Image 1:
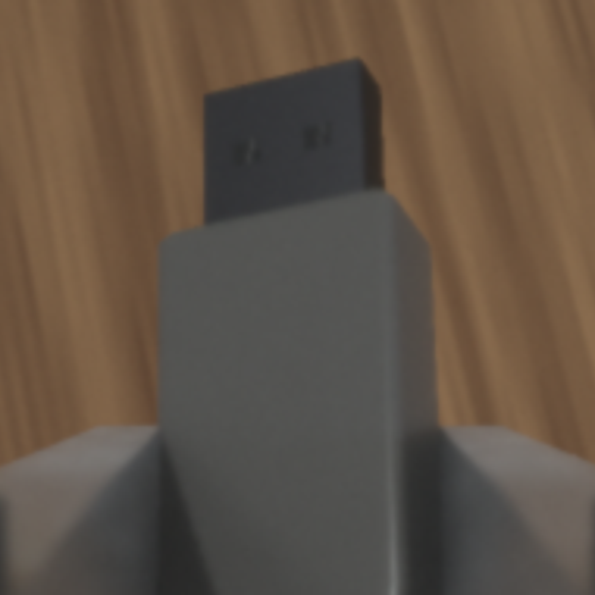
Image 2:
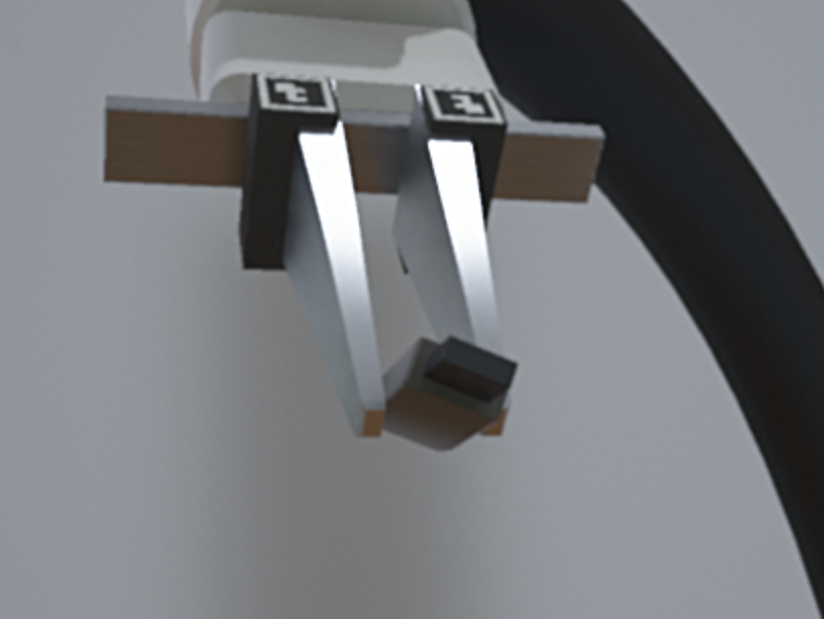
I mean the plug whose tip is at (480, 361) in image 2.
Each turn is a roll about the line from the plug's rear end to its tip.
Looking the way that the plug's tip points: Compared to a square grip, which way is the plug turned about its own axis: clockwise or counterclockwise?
counterclockwise
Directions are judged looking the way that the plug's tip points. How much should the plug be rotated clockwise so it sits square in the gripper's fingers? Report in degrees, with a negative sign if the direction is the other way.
22
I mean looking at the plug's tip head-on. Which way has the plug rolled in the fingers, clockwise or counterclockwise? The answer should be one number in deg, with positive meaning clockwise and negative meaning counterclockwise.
22
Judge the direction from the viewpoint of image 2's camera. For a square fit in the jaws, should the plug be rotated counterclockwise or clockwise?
counterclockwise
